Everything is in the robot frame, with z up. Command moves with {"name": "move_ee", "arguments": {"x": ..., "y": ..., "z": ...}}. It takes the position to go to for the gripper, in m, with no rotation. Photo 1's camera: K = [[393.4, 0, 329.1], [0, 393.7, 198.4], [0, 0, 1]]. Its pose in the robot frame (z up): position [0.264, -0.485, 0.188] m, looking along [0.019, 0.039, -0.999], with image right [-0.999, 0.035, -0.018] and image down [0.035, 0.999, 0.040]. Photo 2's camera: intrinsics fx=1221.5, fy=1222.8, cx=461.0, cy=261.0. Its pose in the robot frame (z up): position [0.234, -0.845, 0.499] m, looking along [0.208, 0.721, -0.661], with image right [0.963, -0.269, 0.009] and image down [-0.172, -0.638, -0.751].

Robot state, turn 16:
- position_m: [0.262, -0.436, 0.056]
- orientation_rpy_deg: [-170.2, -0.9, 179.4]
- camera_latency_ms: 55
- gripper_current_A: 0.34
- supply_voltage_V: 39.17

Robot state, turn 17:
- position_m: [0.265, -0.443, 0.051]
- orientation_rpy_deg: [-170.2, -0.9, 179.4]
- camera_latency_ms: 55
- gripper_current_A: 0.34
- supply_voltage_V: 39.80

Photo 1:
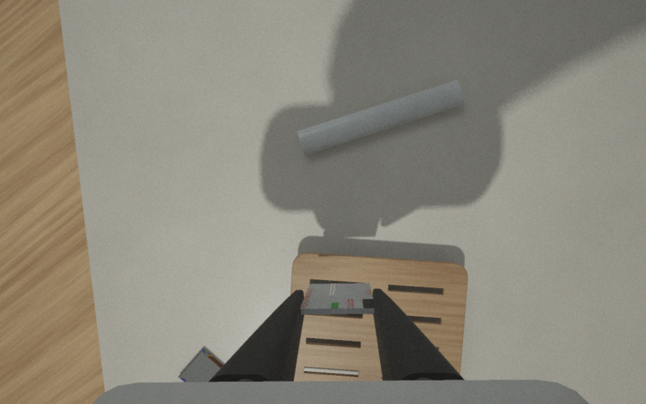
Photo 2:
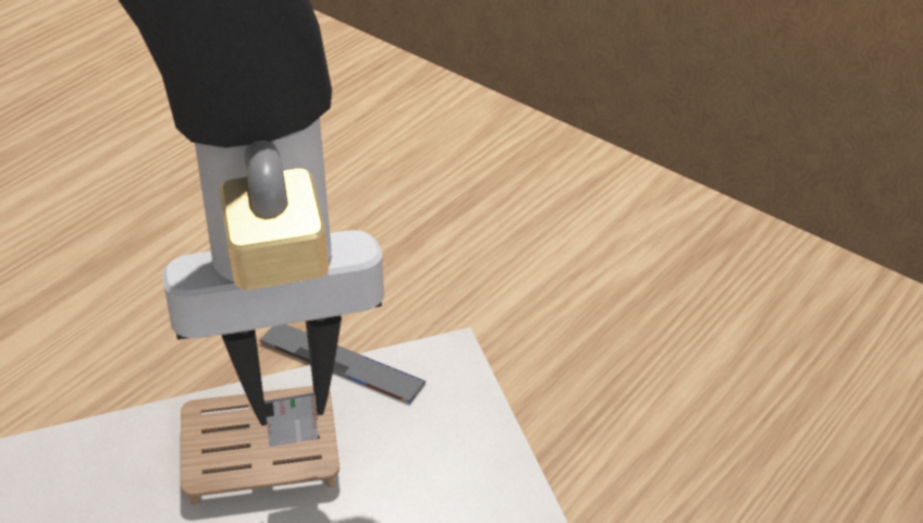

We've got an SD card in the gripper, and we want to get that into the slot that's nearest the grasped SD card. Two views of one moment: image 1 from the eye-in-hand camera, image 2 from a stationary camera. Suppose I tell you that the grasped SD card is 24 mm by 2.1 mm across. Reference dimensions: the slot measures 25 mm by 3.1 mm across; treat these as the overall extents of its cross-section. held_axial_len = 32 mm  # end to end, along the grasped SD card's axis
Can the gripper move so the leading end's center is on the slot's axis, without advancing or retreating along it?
{"name": "move_ee", "arguments": {"x": 0.266, "y": -0.439, "z": 0.051}}
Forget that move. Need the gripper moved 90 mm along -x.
{"name": "move_ee", "arguments": {"x": 0.175, "y": -0.443, "z": 0.051}}
